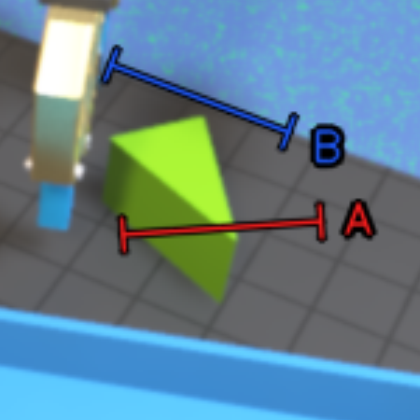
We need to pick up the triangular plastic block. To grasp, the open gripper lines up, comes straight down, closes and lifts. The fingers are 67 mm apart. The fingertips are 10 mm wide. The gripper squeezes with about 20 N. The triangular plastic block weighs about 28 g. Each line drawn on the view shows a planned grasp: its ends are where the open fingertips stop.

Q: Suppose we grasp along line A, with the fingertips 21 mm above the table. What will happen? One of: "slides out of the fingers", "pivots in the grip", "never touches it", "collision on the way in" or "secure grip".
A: secure grip
